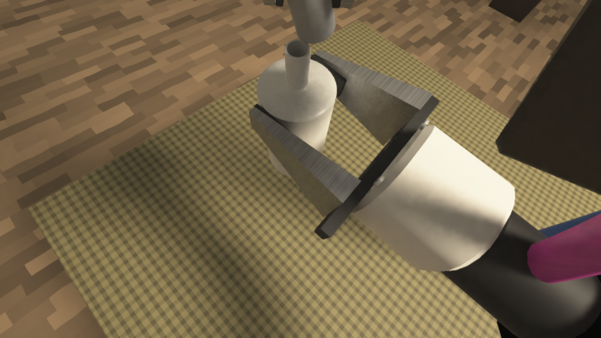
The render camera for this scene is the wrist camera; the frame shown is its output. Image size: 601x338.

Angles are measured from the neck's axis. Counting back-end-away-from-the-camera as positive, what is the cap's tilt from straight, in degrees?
-7 degrees
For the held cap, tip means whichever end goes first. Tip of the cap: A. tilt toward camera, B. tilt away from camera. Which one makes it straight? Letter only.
A
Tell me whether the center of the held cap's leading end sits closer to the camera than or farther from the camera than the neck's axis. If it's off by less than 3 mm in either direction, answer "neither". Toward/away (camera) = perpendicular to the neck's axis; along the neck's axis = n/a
Farther
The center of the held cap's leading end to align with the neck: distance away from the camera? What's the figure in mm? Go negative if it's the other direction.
-7
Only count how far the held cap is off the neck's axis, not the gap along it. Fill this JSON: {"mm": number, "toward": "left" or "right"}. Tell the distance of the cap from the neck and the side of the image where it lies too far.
{"mm": 7, "toward": "right"}
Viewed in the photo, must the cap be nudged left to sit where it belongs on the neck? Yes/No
Yes
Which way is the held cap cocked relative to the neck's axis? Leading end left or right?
Right
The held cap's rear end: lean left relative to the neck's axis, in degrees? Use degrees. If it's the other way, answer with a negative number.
13
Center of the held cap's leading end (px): (315, 27)
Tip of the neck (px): (297, 48)
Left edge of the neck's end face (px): (284, 48)
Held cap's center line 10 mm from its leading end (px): (311, 5)
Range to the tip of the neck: 11.3 cm
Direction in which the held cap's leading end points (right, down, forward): [0.21, 0.27, 0.94]
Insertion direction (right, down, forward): [-0.03, 0.37, 0.93]
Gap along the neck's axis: 4 mm
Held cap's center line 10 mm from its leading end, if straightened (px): (318, 3)
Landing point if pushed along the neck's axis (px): (314, 37)
